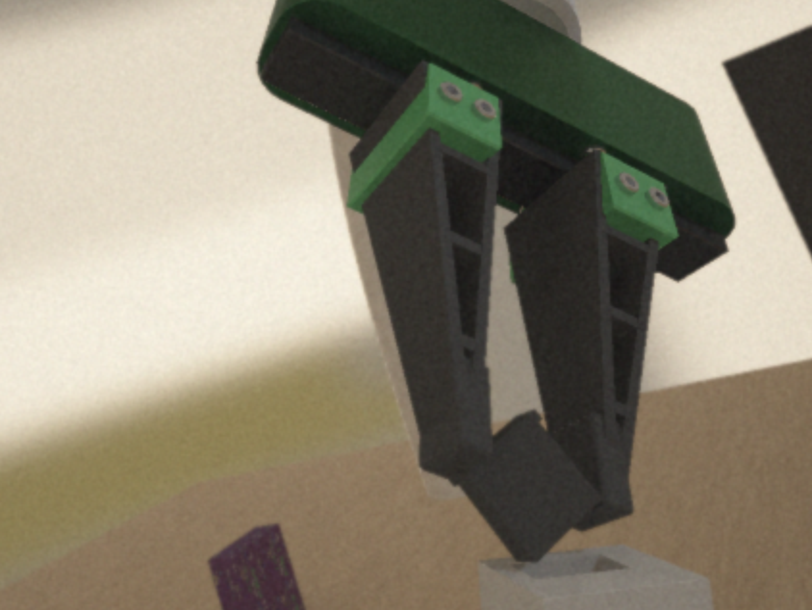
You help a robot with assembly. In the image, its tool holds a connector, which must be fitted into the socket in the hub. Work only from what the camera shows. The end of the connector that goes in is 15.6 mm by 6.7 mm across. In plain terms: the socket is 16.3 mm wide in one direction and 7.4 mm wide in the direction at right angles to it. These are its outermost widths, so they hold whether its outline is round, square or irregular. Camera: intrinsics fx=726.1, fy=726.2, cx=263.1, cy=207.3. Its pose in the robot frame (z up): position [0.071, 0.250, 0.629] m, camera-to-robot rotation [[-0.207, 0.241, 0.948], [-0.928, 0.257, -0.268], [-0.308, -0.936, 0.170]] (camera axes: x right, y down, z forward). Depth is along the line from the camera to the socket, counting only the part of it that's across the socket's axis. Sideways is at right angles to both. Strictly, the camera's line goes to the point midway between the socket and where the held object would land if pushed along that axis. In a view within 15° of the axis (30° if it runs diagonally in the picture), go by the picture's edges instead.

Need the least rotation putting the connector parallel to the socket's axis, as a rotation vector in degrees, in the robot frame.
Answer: [31, -15, -2]
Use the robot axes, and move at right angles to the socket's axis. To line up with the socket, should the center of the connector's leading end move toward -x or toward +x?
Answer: -x
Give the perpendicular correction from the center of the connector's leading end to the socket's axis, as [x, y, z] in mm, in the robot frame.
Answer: [-1.7, 0.0, -0.1]
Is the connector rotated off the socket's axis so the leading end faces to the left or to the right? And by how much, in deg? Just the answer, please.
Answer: 35° right
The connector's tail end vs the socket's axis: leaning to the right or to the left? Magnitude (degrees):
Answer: 35° left
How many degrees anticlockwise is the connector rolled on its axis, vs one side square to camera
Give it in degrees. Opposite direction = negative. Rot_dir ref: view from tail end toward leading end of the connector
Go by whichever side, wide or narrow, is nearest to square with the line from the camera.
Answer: 24
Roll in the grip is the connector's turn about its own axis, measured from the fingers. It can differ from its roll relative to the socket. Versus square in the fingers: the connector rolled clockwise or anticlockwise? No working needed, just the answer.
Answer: Clockwise
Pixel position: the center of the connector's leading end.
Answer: (559, 531)
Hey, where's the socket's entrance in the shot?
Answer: (569, 566)
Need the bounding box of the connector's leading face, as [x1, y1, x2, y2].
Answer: [517, 499, 602, 564]
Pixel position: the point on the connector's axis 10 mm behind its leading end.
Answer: (517, 477)
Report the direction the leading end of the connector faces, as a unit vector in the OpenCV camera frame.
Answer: [0.59, 0.76, -0.27]
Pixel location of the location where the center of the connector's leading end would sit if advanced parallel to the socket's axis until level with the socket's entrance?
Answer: (563, 563)
